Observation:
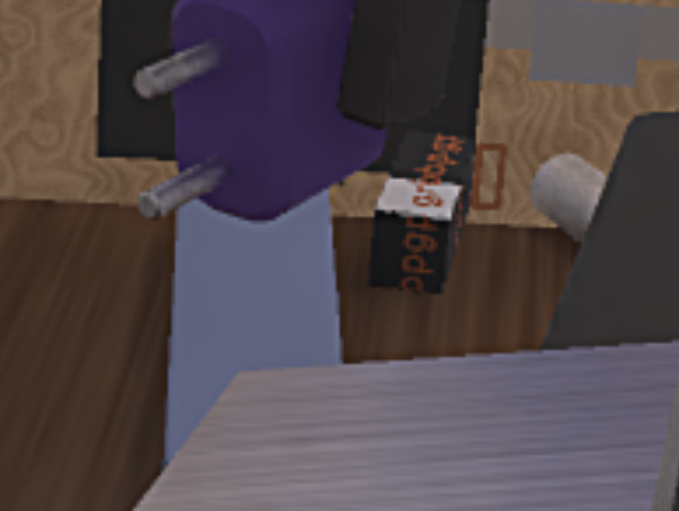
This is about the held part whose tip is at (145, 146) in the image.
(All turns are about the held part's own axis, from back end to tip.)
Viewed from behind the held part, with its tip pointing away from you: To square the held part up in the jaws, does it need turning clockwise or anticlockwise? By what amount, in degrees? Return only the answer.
5° anticlockwise
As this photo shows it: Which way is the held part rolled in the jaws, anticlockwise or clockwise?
anticlockwise
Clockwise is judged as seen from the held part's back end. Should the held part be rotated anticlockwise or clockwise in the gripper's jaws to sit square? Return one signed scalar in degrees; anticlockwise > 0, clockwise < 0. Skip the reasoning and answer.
5
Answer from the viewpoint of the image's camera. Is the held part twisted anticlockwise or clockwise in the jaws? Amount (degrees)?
5° anticlockwise
